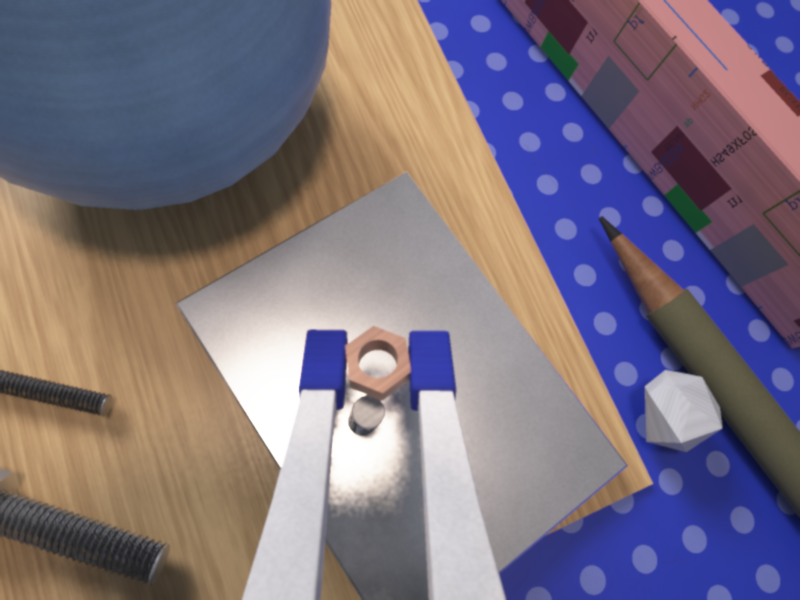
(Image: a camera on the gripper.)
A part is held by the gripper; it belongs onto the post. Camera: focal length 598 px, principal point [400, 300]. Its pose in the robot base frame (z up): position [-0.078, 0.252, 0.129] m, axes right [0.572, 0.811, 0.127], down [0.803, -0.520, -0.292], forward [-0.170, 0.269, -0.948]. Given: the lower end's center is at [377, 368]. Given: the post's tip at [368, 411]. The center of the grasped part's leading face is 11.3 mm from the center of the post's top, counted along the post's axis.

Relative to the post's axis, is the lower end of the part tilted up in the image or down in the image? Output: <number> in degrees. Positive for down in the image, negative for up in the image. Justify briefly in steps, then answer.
Lower end at [377, 368]
10 mm back along its center line: [378, 353]
If it were straight, that would be at [382, 359]
The difference has a component of 5.8 px up in the image
At about 4.86 px/mm, that's 5.8 / 4.86 = 1.2 mm
Its back end leans asin(1.2 / 10) = 7° that way, so its lower end points down in the image
Answer: +7

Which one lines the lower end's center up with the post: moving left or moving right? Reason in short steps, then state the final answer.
Lower end at [377, 368], post at [368, 411]
Gap along the axis ≈ 11.3 mm
Pushed straight on, it lands at [373, 377]
Its miss has a component of 4.3 px right
Scale that way ≈ 4.27 px/mm
Offset = 4.3 / 4.27 = 1.0 mm
Answer: left

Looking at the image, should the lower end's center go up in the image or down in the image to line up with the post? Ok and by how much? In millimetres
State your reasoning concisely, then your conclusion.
Lower end at [377, 368], post at [368, 411]
Gap along the axis ≈ 11.3 mm
Pushed straight on, it lands at [373, 377]
Its miss has a component of 34.6 px up in the image
Scale that way ≈ 4.29 px/mm
Offset = 34.6 / 4.29 = 8.1 mm
Answer: 8.1 mm down

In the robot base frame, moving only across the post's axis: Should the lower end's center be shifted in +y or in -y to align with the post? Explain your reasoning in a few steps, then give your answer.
Move right ≈ -1.0 mm, along [0.58, 0.82, 0.00]
Move down in the image ≈ 8.1 mm, along [0.82, -0.58, 0.00]
y: -1.0 × 0.82 + 8.1 × -0.58 = -5.5 mm
Answer: -y

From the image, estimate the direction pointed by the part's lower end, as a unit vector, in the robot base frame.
[0.15, 0.00, -0.99]

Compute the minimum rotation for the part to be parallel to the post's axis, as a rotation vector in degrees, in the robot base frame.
[0, 9, 0]

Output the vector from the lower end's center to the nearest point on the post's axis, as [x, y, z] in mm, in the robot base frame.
[6.0, -5.5, 0.0]

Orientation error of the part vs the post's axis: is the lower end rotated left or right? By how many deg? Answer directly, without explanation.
5° right

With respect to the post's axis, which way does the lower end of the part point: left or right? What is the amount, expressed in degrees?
5° right
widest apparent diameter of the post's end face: 33 px
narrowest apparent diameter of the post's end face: 33 px
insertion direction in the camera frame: [-0.13, 0.29, 0.95]
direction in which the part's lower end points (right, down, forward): [-0.04, 0.41, 0.91]
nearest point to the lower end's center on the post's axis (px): [372, 405]
